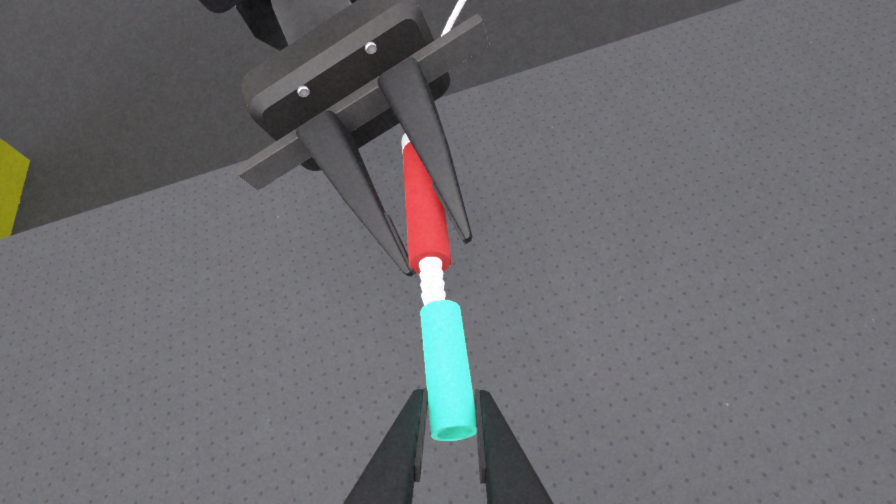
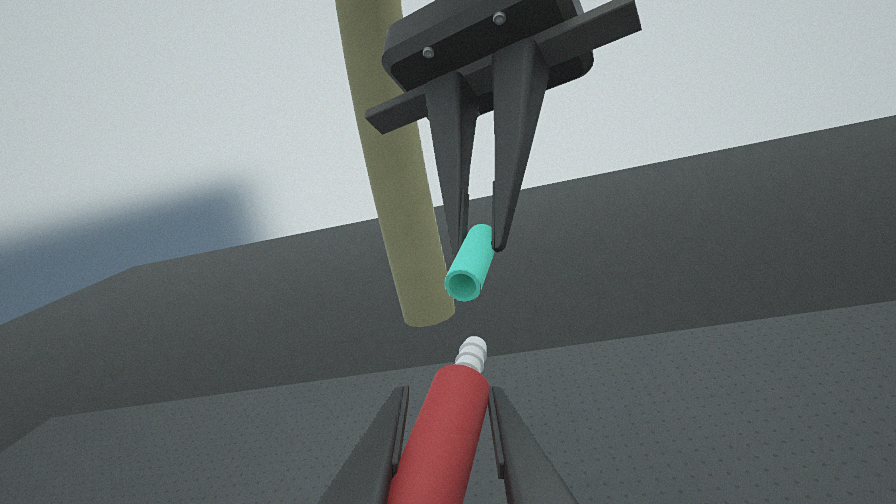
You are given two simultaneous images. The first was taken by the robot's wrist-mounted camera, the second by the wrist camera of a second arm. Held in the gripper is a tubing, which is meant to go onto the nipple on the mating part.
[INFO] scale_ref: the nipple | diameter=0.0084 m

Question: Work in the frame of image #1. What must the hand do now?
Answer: Move the tubing 2 mm to the left and 15 mm away from the viewer. Then slide it straight on.

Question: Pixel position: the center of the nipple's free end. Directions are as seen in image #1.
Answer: (434, 305)

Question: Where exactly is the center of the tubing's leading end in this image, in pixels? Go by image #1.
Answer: (440, 310)

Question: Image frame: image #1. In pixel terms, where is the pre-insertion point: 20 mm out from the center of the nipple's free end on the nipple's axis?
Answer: (439, 360)

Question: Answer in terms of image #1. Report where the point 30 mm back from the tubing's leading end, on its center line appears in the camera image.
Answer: (452, 411)

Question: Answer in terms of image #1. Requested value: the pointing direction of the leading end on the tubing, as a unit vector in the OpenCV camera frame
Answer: [-0.11, -0.78, 0.62]

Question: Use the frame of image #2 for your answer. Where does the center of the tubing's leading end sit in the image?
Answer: (462, 286)

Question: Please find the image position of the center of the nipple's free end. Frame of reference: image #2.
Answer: (475, 345)

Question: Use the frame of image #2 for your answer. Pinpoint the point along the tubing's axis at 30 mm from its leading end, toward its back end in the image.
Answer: (480, 244)

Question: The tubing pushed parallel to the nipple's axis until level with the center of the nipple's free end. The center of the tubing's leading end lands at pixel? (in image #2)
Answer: (453, 305)

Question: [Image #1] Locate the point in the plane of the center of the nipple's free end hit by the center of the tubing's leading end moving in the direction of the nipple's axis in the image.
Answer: (437, 279)
